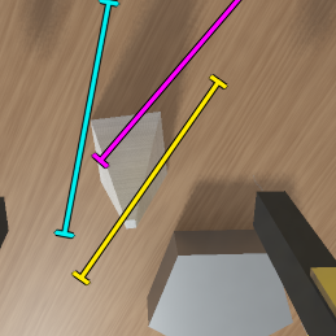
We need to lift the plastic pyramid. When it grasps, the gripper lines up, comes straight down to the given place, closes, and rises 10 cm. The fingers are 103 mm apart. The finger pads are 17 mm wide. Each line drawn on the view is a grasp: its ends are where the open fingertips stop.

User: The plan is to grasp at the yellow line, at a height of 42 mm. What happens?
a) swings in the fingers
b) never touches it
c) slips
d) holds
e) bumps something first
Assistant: d
